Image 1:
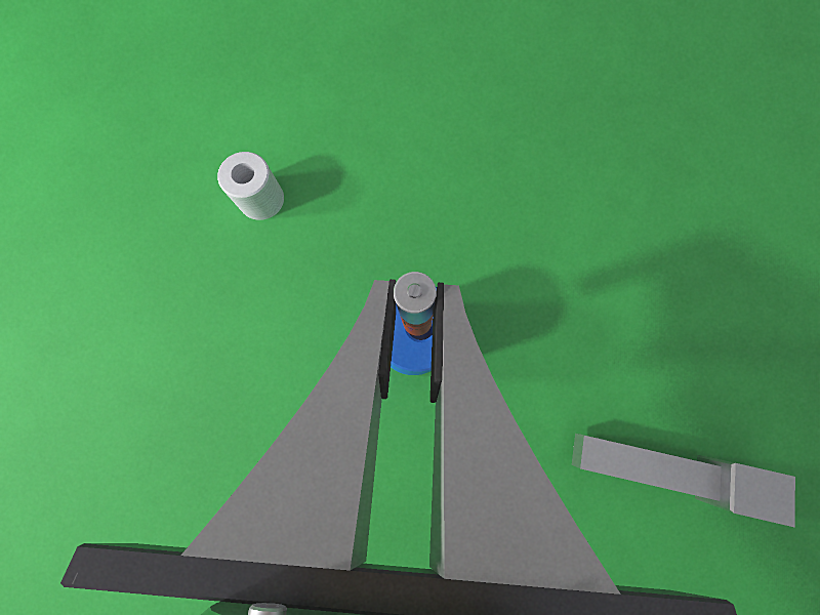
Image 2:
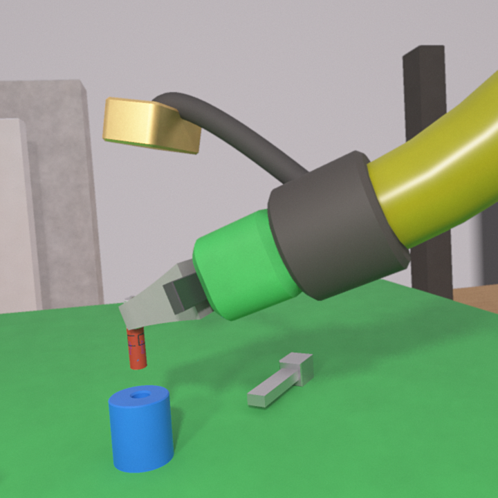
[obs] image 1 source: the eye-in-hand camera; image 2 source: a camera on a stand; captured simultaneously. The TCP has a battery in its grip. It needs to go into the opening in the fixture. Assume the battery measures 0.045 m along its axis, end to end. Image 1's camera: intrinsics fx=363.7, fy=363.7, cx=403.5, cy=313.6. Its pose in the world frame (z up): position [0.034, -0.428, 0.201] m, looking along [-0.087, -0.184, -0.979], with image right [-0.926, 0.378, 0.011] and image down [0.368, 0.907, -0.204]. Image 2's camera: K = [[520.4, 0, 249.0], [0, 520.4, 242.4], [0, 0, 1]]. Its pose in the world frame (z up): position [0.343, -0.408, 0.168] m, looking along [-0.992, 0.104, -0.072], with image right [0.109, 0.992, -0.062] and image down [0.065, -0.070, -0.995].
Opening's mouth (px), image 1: (421, 326)
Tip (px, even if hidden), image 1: (417, 321)
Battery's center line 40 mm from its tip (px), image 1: (415, 295)
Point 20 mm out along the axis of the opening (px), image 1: (424, 316)
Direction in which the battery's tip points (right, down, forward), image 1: [0.05, 0.18, 0.98]
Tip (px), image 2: (138, 367)
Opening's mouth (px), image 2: (140, 394)
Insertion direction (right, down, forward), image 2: [0.06, 1.00, 0.07]
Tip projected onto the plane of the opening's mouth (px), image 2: (141, 395)
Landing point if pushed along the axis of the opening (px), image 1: (415, 329)
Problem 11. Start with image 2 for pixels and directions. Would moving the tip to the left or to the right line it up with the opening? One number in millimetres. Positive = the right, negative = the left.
-0.1
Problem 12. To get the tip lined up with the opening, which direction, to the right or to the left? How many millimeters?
Left, 0.1 mm
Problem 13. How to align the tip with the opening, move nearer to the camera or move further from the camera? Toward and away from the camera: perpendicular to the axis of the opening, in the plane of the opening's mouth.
Further
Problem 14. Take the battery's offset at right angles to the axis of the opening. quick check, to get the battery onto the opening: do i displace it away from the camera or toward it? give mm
away from the camera, 2.8 mm
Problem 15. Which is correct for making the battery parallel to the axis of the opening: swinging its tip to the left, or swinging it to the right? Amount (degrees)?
Left, 1°
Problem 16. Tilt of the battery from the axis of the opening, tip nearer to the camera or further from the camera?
Further
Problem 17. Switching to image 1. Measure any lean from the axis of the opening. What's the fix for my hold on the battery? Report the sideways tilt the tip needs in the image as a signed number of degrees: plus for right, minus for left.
-4°
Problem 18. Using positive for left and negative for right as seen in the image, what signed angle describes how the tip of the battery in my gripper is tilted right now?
-4°
